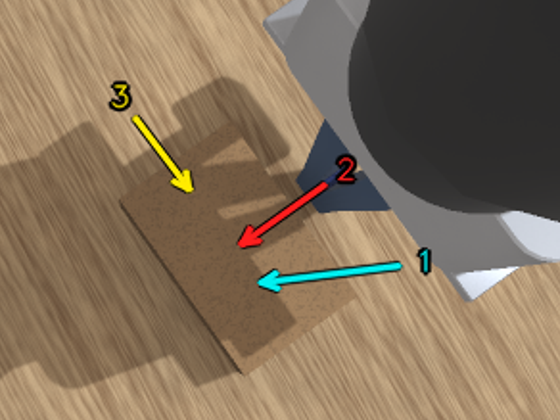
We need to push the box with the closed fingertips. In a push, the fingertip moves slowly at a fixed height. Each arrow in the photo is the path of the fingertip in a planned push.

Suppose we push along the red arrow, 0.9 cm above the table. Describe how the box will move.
It slides along with almost no turn.
